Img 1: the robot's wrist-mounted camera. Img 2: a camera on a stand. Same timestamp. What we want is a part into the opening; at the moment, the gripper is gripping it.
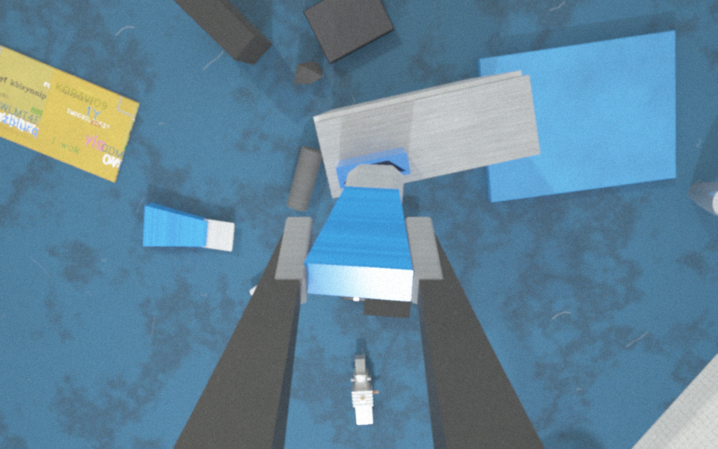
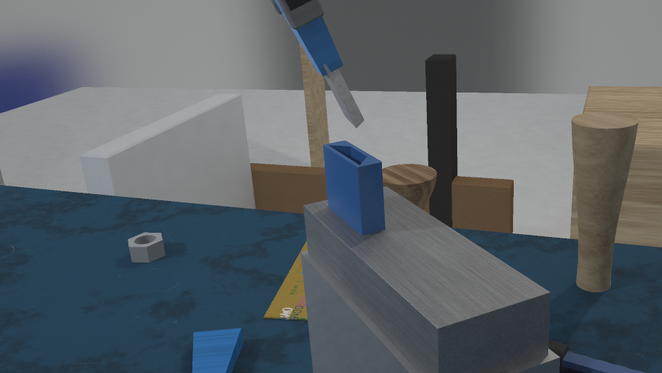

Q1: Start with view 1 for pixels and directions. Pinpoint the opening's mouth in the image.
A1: (373, 170)
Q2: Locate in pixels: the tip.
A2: (376, 169)
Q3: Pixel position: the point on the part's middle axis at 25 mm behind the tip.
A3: (369, 208)
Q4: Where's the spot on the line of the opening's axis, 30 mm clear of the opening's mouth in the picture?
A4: (373, 183)
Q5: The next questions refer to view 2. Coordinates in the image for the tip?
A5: (355, 120)
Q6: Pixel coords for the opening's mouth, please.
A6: (350, 152)
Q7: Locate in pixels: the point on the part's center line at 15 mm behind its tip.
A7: (333, 76)
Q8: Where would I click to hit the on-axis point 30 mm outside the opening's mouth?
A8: (344, 56)
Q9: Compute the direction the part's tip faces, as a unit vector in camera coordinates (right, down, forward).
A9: [0.46, 0.84, 0.30]
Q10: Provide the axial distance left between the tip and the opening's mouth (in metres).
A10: 0.011
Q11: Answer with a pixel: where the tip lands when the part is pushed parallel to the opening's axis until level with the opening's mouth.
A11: (358, 153)
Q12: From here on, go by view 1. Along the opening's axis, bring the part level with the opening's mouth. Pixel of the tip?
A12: (375, 165)
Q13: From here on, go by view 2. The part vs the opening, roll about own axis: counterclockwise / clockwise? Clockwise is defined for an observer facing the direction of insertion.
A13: Clockwise
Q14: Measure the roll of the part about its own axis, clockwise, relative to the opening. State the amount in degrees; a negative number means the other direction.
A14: +14
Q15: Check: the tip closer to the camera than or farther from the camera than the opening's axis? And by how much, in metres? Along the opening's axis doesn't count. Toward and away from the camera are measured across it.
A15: 0.001 m closer
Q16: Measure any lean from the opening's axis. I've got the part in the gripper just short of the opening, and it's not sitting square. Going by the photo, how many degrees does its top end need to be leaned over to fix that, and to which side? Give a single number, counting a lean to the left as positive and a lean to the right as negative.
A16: -23°
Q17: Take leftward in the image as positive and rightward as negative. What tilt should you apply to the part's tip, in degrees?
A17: 23°
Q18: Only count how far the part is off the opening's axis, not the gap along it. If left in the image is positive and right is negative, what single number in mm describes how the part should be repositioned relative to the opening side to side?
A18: +2 mm
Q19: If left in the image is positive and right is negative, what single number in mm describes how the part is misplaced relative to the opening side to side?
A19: -2 mm
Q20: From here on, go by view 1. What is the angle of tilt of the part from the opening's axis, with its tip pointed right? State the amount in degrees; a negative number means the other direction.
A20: +5
